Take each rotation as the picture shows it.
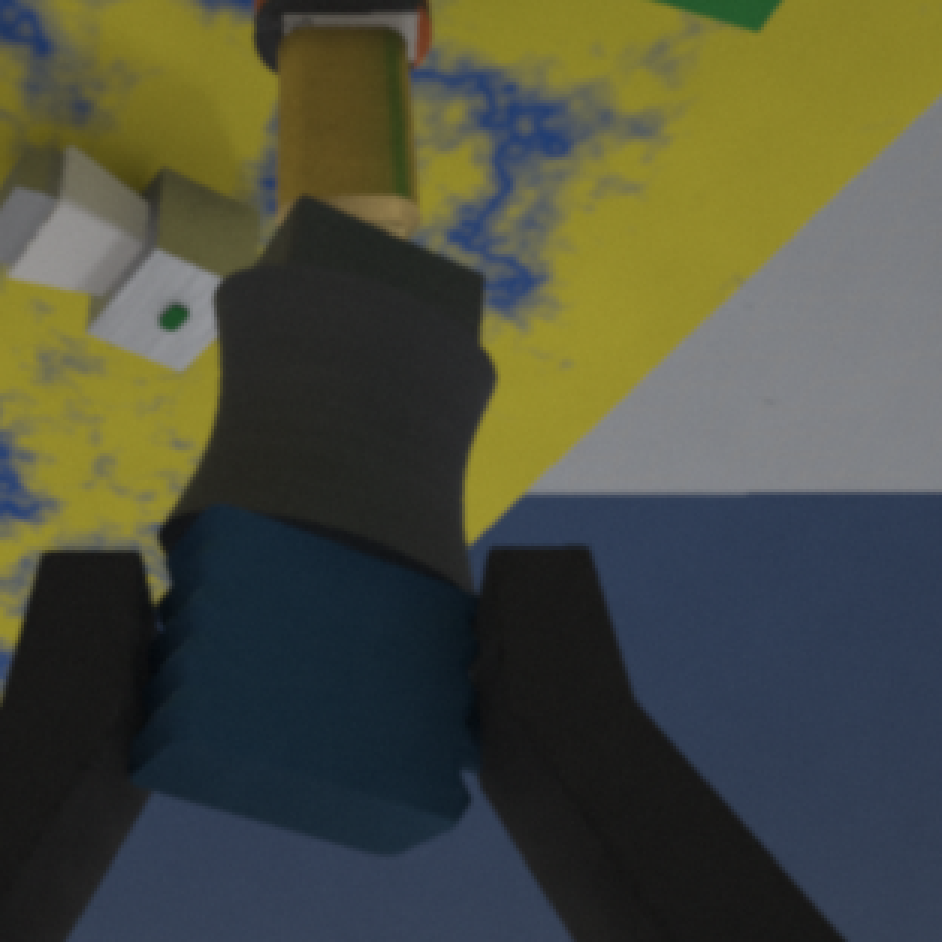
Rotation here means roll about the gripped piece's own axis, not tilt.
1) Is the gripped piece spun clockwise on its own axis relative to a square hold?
yes
